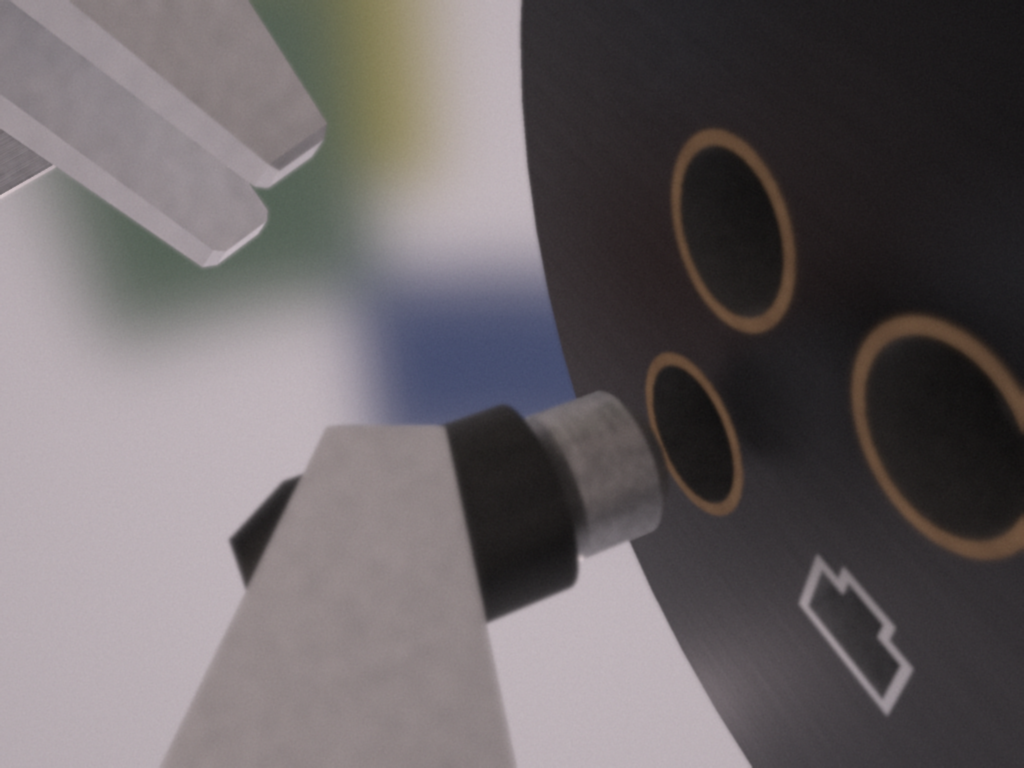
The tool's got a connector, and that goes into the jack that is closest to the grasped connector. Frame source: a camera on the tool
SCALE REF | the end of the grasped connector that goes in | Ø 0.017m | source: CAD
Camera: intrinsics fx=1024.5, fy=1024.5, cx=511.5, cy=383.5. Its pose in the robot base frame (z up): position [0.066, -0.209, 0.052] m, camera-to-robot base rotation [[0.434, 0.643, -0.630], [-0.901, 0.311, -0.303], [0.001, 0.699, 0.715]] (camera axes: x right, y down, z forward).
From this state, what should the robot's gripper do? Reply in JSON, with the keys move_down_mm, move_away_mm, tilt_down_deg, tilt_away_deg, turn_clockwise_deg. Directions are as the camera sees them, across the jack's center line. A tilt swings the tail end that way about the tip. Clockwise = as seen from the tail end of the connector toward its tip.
{"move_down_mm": -0.1, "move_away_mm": 0.0, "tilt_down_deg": 0, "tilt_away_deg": 0, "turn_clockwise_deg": 0}
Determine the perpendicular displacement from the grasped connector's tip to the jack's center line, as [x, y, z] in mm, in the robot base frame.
[0.0, 0.0, -0.1]
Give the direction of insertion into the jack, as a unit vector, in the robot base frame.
[0.00, -1.00, 0.00]
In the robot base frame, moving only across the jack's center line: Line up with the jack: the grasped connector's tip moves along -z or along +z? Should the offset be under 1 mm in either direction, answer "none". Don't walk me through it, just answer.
none
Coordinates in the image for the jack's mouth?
(691, 434)
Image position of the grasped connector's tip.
(641, 454)
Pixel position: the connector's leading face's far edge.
(623, 461)
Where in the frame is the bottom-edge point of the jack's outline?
(719, 503)
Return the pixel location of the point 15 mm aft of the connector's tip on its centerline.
(524, 499)
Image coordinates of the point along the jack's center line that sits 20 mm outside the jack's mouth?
(538, 493)
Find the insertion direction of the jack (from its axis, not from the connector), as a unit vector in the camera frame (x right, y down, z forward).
[0.90, -0.31, 0.30]
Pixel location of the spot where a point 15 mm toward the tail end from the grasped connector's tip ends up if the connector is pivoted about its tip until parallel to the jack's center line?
(524, 499)
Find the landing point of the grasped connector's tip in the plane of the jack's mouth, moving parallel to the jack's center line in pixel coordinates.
(691, 435)
